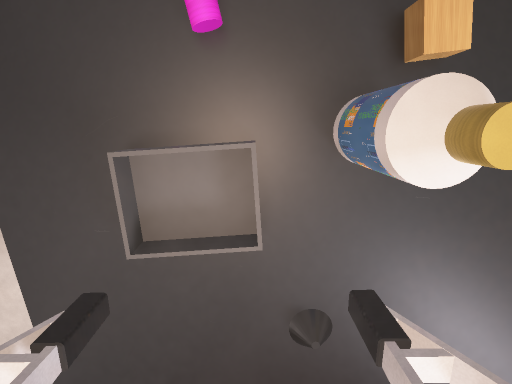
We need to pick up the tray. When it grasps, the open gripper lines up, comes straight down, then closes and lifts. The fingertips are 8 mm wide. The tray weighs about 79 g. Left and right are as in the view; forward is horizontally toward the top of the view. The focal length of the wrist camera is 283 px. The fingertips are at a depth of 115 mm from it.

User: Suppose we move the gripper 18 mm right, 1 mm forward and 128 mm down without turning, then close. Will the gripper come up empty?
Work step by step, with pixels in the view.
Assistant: Open fingertips: [205, 209] and [319, 208]
Their height above the table: 41 mm
Way in: clear.
Between the pads: nothing. They close 7 mm short of it.
Answer: Yes.

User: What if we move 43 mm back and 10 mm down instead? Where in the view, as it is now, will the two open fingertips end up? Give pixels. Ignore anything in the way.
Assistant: [130, 371] and [334, 368]

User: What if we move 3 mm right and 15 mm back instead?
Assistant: [122, 336] and [353, 333]

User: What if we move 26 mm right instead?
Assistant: [172, 303] and [410, 300]

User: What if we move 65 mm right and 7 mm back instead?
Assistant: [269, 316] and [502, 314]
